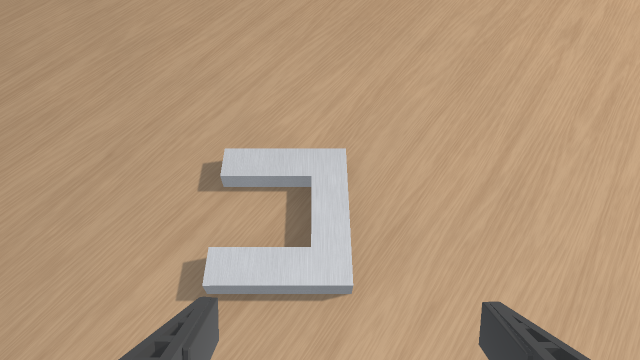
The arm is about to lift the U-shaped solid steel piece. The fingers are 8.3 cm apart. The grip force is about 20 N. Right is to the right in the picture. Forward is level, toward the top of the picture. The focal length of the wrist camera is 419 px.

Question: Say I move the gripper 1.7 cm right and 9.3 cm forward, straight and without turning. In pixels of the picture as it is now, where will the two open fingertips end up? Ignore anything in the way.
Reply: [285, 110] and [471, 113]

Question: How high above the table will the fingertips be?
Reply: 10.2 cm

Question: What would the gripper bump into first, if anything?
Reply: Nothing
